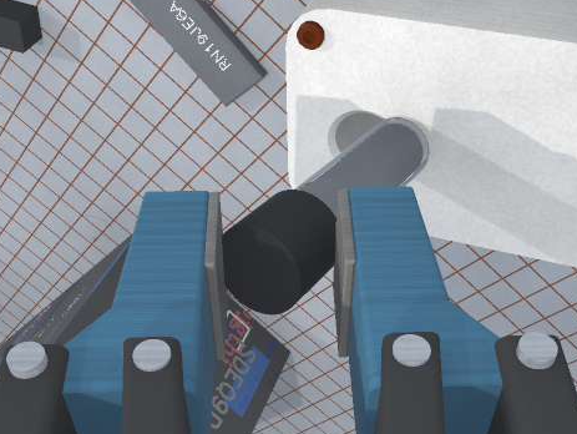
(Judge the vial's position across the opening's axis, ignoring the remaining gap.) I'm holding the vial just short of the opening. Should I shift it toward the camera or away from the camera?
I should shift it away from the camera.
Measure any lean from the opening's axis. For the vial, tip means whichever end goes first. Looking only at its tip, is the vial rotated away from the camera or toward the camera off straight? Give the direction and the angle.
Away from the camera, 6°
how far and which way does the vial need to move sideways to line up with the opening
6.9 mm left
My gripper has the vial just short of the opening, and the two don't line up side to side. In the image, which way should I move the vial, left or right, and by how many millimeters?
Left, 6.9 mm
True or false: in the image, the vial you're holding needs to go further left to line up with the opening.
True
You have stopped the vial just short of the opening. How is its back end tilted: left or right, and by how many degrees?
Left, 13°
